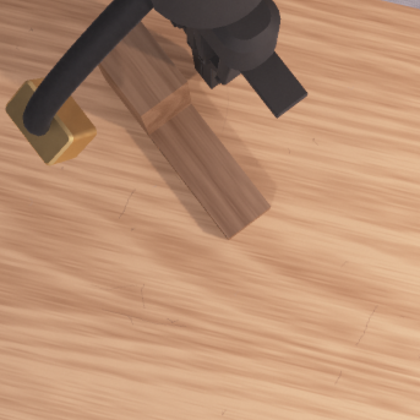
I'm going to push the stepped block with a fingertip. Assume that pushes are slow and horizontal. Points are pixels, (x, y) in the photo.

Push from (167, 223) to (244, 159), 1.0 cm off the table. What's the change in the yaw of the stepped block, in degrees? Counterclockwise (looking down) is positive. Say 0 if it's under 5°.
33
